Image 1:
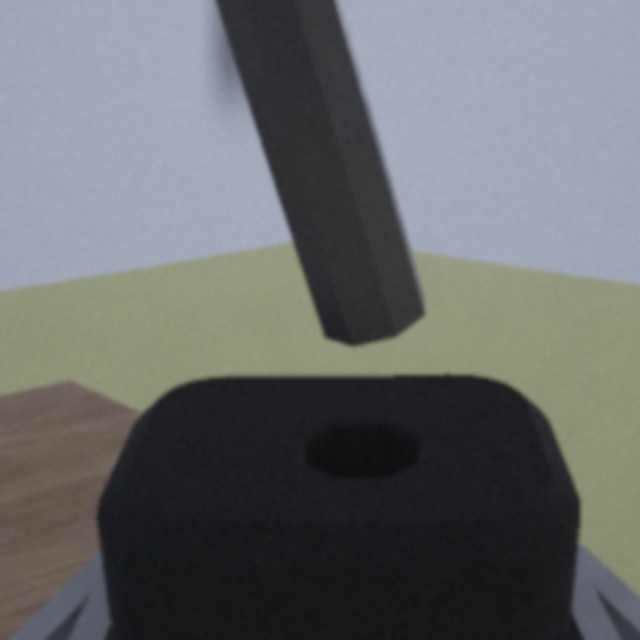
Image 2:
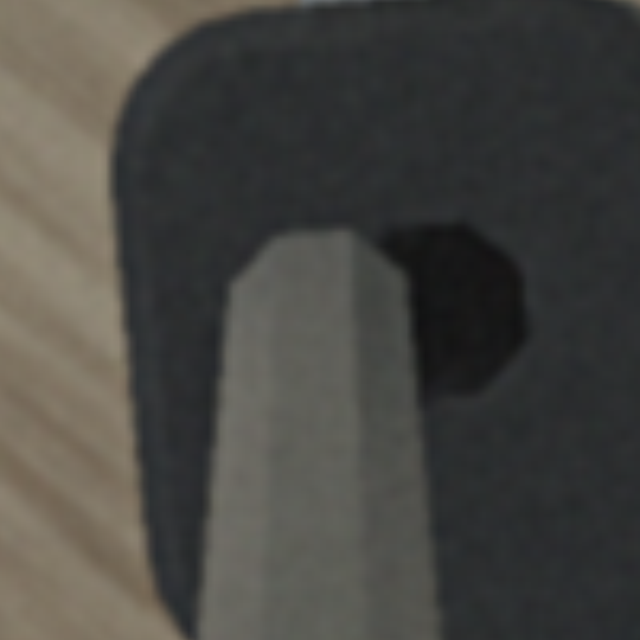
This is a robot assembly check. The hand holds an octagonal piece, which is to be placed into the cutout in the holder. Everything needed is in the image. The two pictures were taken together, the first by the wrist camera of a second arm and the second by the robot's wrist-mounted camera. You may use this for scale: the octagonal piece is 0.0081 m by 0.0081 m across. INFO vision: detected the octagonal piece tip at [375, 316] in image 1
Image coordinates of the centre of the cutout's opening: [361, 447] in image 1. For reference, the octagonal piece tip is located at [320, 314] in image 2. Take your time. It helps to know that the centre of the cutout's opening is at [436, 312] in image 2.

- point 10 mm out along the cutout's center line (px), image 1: [360, 329]
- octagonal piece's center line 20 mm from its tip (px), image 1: [302, 80]
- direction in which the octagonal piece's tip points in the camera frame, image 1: [0.28, 0.93, 0.24]
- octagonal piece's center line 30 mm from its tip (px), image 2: [321, 580]
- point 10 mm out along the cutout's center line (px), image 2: [410, 332]
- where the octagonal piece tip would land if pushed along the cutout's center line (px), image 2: [351, 297]
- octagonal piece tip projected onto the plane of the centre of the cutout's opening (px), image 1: [375, 424]
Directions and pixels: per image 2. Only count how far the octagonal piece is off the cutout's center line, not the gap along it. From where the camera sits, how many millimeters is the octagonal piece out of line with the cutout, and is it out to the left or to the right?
4.3 mm, to the left
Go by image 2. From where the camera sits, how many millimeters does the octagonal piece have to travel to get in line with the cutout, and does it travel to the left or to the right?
4.3 mm, to the right
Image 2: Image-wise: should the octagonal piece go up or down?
Down
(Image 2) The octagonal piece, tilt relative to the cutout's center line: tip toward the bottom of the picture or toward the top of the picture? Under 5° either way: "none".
up
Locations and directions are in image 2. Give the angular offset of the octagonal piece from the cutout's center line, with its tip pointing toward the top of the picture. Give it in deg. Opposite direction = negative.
+13.9
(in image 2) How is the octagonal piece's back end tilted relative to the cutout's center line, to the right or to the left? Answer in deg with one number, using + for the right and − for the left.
+9.2
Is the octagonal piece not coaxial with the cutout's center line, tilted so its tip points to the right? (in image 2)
no
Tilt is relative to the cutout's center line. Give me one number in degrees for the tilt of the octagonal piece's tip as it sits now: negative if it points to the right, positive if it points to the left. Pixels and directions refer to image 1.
-14.7°
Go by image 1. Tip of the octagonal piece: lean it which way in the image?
Left
